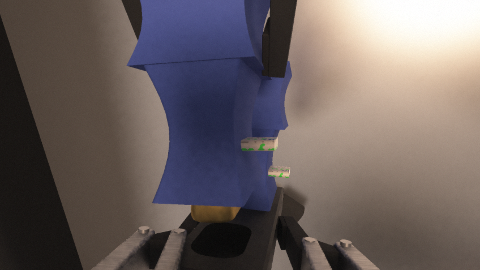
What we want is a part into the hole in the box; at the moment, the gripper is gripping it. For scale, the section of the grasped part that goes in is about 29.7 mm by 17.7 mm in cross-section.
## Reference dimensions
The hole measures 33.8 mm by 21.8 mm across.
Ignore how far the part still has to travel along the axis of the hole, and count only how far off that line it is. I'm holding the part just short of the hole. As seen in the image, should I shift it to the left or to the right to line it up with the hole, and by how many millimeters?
To the right, 2.3 mm
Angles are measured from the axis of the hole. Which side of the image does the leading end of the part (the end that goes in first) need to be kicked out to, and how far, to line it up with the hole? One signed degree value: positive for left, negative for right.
4°
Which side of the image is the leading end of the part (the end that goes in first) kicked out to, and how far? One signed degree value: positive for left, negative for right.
-4°
